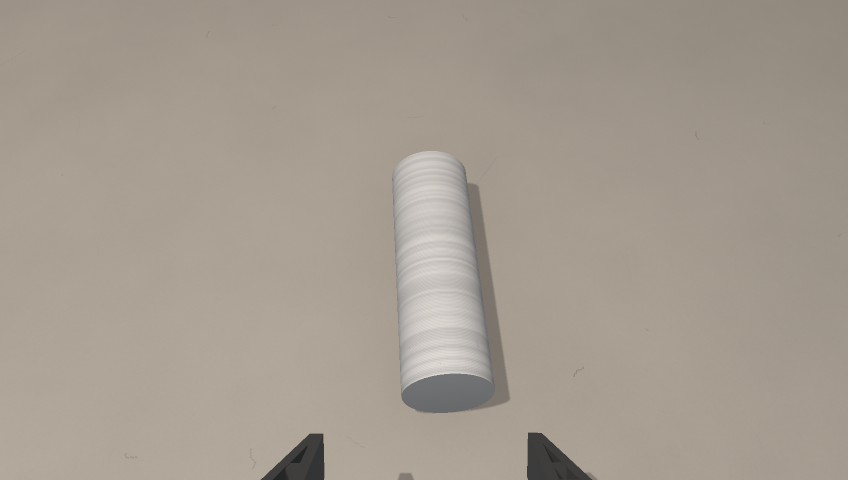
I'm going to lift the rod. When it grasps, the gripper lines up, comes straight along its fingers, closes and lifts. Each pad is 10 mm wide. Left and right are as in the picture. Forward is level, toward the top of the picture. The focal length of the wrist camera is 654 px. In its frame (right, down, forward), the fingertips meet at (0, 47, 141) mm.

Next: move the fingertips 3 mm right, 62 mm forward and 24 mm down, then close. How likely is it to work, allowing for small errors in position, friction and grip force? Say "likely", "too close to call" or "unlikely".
too close to call

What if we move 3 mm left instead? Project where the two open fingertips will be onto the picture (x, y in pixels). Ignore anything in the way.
(310, 455) and (513, 454)

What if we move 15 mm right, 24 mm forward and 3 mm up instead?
(393, 348) and (580, 348)
